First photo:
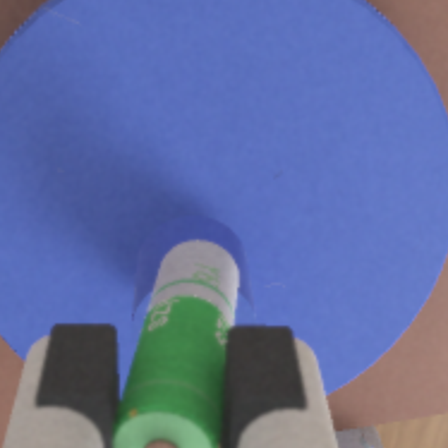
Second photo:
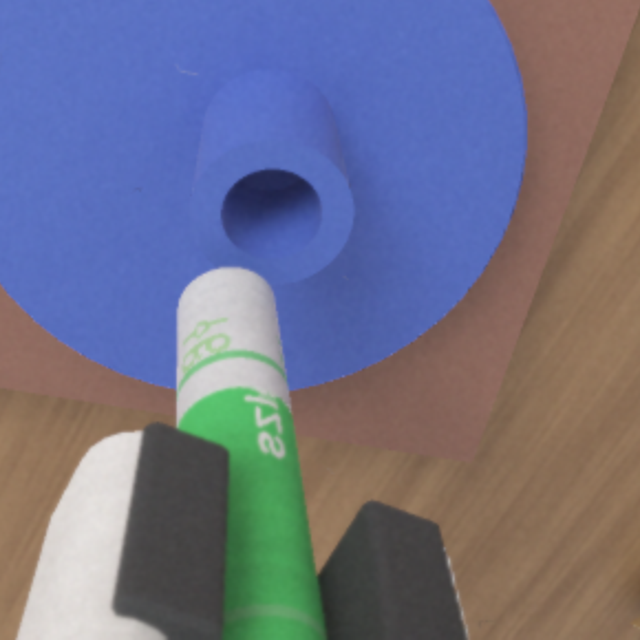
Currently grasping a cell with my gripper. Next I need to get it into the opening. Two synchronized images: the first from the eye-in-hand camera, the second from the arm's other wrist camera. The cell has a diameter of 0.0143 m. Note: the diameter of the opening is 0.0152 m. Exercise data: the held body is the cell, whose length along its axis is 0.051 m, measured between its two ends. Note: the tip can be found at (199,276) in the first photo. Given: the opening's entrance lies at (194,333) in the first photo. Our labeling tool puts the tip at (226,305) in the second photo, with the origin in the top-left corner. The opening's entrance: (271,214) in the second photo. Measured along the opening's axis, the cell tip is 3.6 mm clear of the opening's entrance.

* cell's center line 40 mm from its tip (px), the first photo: (172,406)
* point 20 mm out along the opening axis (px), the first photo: (196,395)
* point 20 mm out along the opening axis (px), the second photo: (274,307)
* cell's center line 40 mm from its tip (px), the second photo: (247,611)
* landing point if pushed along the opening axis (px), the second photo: (227,289)
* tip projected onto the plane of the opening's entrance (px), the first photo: (198,266)
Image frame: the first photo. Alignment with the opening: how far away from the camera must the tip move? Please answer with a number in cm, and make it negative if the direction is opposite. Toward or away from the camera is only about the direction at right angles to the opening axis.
1.44
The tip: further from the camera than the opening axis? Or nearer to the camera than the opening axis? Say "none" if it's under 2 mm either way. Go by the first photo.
nearer
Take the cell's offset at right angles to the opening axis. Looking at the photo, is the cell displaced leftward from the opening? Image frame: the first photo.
No
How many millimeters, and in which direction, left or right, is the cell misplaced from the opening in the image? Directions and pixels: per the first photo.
1.3 mm, right
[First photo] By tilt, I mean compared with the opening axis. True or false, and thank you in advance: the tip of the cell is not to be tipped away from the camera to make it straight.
True
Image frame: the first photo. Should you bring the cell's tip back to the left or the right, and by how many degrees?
The left, 7°
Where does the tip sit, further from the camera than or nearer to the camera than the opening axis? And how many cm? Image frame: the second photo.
further, 1.30 cm
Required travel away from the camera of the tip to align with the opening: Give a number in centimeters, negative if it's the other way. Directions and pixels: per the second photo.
-1.30
